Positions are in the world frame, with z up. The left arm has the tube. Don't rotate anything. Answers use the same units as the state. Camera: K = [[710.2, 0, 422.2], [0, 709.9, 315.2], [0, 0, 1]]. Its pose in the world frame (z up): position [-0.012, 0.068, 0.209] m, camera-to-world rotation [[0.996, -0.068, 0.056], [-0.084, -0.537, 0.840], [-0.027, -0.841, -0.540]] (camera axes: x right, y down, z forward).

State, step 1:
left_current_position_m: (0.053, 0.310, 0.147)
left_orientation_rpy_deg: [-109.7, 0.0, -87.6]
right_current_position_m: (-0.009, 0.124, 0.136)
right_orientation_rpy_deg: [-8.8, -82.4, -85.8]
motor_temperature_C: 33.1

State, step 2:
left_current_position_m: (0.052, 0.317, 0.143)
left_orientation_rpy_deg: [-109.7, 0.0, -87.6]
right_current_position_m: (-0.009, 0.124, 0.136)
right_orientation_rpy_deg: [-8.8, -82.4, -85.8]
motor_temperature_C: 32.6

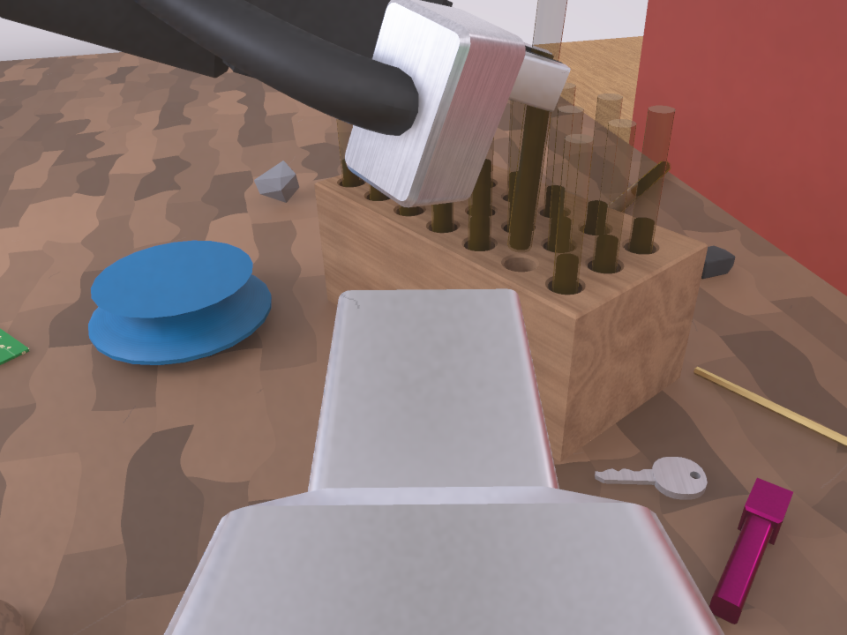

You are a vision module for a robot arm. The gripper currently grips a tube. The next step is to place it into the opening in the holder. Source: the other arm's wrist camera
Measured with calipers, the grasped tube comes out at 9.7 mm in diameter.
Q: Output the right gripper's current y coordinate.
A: 0.124 m

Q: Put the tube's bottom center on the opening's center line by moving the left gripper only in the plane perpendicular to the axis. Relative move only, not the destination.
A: (0.001, 0.000, 0.000)

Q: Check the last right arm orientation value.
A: [-8.8, -82.4, -85.8]

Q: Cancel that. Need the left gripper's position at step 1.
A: (0.053, 0.310, 0.147)
